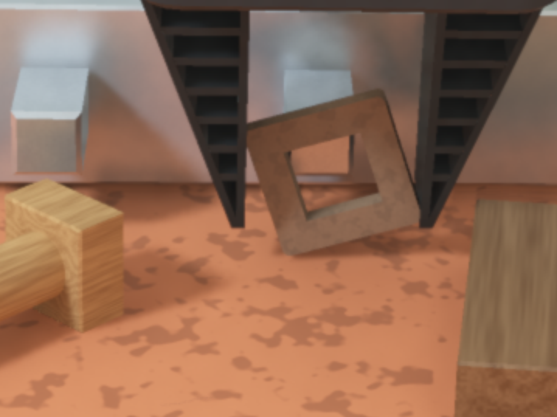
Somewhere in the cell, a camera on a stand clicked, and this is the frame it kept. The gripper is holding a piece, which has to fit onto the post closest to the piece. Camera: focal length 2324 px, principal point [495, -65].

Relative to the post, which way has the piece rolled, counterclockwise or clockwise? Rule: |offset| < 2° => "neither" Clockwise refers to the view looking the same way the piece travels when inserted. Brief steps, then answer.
Across its leading end, its midline runs from [264, 185] to [403, 149]
Matched to the post, that would run from [261, 165] to [406, 170]
So it's rolled about 18° counterclockwise
Answer: counterclockwise
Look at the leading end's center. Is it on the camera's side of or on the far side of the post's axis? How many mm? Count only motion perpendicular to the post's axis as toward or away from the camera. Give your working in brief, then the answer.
Leading end at [333, 167], post at [320, 147]
Gap along the axis ≈ 3.0 mm
Pushed straight on, it lands at [333, 161]
Its miss has a component of 15.6 px away from the camera
Scale that way ≈ 4.58 px/mm
Offset = 15.6 / 4.58 = 3.4 mm
Answer: far side, 3.4 mm
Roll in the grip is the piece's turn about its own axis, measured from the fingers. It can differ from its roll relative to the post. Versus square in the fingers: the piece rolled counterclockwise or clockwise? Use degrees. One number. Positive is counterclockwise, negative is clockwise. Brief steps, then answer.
Across its leading end, its midline runs from [264, 185] to [403, 149]
Square in the fingers, that would run from [261, 165] to [406, 170]
So it's rolled about 18° counterclockwise
Answer: 18
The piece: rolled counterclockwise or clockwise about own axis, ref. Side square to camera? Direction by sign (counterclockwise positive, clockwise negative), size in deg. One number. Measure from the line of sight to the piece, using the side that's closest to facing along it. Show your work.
Across its leading end, its midline runs from [264, 185] to [403, 149]
Square to the camera, that would run from [261, 163] to [405, 172]
So it's rolled about 20° counterclockwise
Answer: 20
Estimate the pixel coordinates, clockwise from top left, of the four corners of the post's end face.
[292, 120], [349, 121], [347, 173], [290, 172]
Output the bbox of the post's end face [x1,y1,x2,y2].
[290, 120, 349, 173]
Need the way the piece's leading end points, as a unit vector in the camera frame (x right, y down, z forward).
[-0.03, -0.35, 0.94]
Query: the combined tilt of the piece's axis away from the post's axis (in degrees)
4°
